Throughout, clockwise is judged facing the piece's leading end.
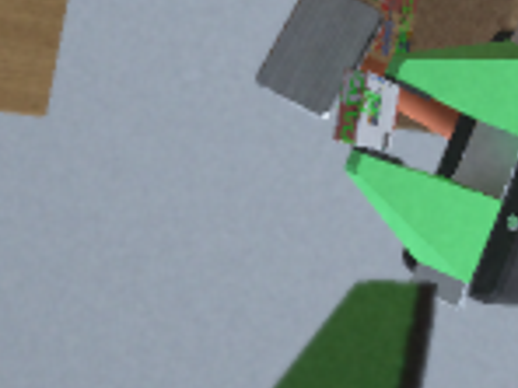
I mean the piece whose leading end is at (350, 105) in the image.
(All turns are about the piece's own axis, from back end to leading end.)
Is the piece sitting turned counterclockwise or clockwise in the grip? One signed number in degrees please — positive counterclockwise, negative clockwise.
14
